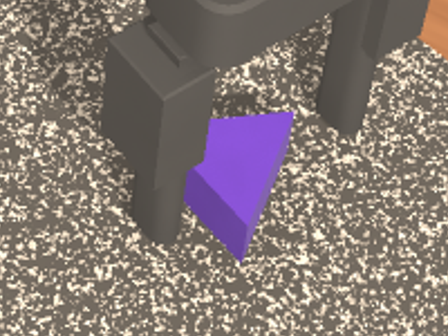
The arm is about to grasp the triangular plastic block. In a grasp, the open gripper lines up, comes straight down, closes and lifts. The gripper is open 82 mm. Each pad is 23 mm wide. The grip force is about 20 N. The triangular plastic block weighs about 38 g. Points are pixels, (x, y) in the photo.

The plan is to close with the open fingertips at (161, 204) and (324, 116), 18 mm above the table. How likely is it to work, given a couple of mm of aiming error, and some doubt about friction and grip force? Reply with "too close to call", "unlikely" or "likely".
likely
